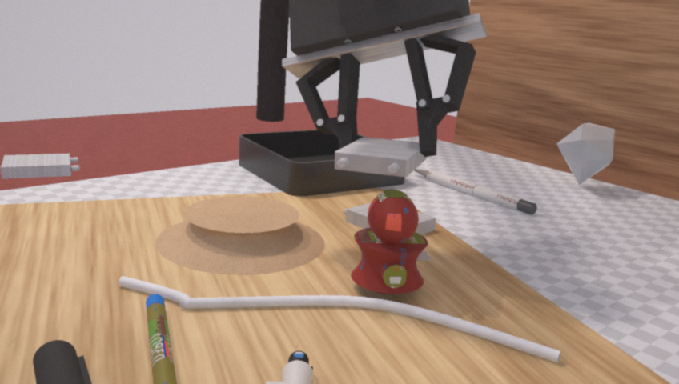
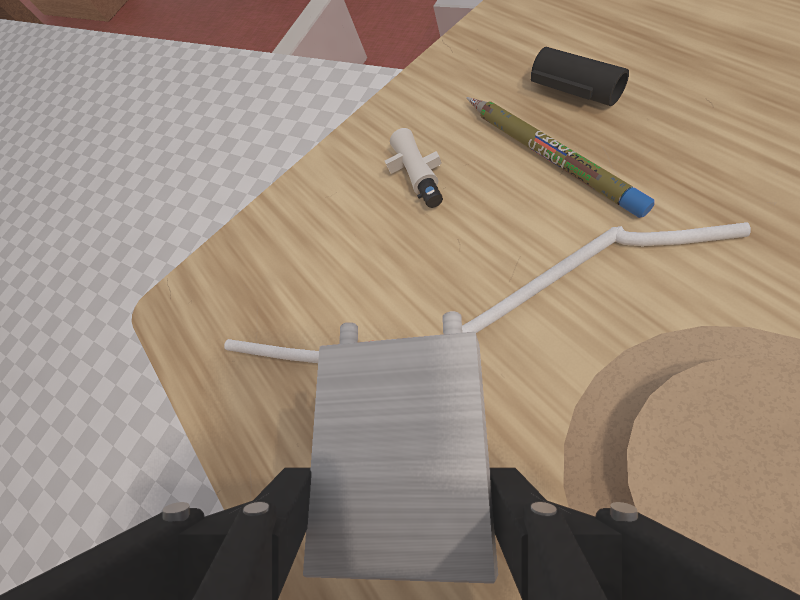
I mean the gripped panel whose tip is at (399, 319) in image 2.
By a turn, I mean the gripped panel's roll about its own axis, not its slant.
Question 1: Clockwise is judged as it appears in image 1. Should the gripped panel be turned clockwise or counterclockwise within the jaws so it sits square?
counterclockwise
